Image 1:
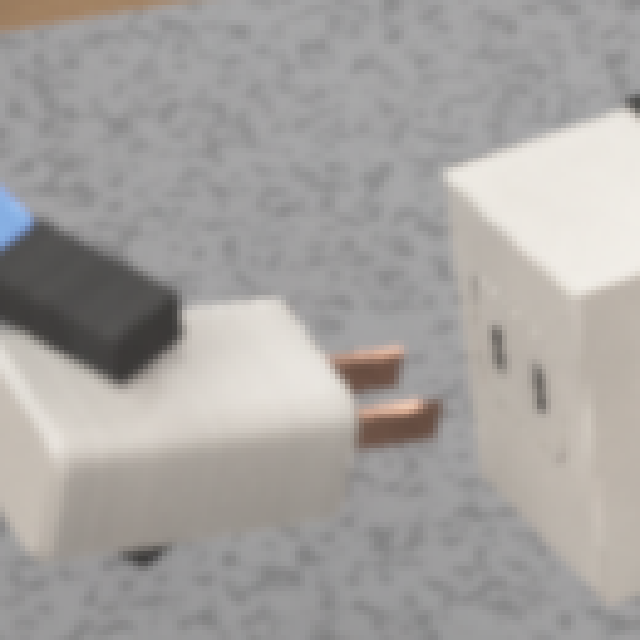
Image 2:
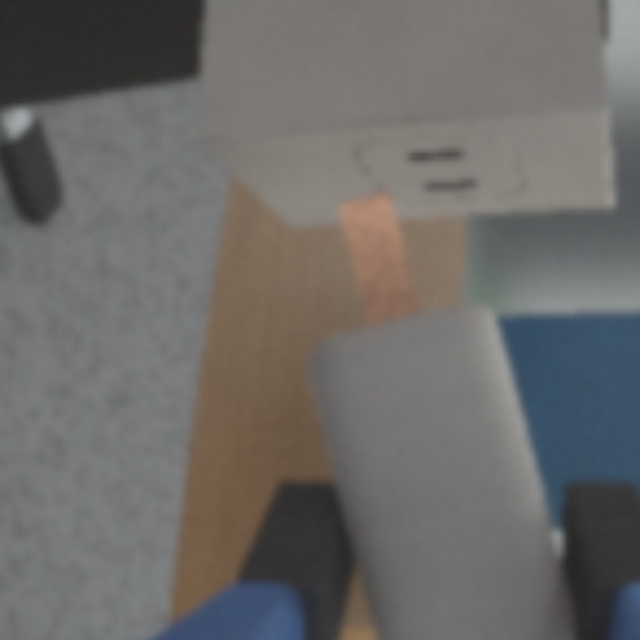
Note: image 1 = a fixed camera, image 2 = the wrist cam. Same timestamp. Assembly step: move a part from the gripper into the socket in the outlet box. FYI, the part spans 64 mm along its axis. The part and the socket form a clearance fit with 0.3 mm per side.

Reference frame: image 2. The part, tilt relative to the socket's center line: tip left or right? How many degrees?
left, 14°
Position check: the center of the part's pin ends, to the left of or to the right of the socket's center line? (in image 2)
left
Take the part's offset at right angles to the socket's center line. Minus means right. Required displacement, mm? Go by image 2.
-10.0 mm
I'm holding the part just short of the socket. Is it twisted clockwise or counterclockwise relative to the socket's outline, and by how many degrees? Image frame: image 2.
Clockwise, 9 degrees.
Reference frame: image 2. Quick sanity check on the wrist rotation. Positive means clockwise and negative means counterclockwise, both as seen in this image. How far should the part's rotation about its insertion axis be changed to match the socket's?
-9°
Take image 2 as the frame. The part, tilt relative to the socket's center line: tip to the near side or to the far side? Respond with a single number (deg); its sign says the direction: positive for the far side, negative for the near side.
+2
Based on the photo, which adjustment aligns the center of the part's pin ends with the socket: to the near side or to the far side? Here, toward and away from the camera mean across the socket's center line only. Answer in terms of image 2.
far side
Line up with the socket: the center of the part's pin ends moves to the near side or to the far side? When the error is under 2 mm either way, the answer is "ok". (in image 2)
far side
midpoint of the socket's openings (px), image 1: [518, 368]
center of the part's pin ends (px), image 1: [419, 393]
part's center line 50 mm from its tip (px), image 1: [99, 437]
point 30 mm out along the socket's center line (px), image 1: [328, 437]
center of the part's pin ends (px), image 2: [368, 215]
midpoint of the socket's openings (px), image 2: [443, 171]
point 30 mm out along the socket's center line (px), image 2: [445, 380]
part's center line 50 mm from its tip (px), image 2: [468, 598]
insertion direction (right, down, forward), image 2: [-0.01, -1.00, 0.10]
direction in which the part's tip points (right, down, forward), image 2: [-0.25, -0.96, 0.11]
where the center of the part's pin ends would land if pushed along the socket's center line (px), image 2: [368, 142]
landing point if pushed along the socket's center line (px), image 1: [482, 370]
